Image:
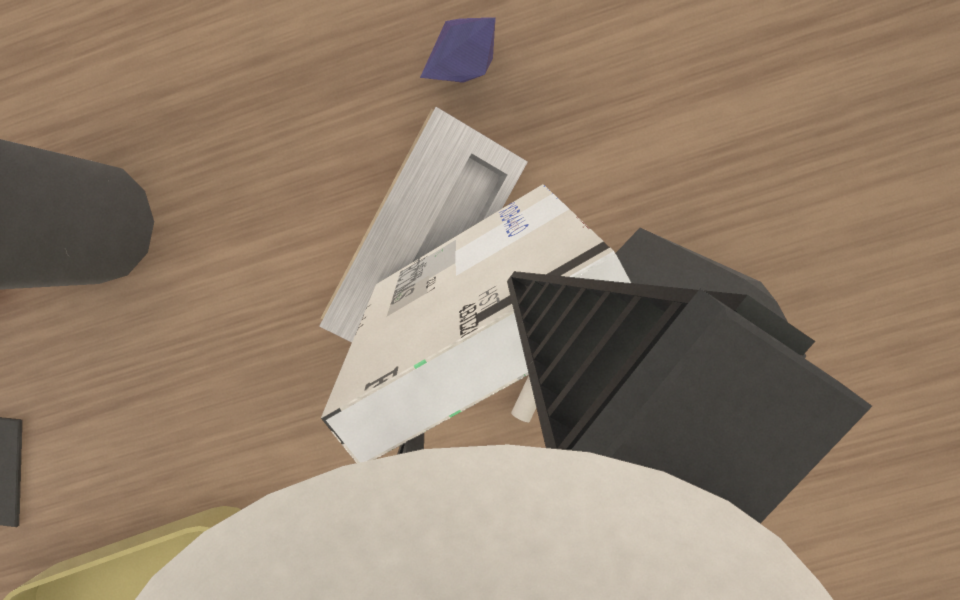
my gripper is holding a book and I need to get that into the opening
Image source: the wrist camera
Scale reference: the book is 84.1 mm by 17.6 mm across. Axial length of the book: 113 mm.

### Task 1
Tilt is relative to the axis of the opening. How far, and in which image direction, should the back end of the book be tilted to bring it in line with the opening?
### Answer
5° to the right
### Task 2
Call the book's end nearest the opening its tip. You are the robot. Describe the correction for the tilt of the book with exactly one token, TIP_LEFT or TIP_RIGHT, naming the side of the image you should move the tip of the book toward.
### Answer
TIP_LEFT
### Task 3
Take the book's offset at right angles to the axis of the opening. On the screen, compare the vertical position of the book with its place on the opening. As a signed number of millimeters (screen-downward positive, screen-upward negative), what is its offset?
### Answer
+1 mm
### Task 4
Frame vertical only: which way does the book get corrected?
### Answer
Toward the top
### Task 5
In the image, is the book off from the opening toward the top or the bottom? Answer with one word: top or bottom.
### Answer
bottom
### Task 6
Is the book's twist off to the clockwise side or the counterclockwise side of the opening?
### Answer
clockwise
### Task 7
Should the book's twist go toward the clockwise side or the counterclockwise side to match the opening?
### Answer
counterclockwise
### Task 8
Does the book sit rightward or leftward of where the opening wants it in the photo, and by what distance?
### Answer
Rightward, 9 mm
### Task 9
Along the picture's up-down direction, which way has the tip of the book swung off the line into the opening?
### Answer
Upward
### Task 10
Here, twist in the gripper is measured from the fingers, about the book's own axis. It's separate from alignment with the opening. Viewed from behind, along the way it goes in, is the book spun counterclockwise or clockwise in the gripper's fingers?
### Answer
clockwise
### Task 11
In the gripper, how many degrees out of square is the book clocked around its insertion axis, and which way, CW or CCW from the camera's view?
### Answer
26° CW
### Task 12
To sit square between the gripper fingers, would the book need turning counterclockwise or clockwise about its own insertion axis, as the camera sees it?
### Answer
Counterclockwise
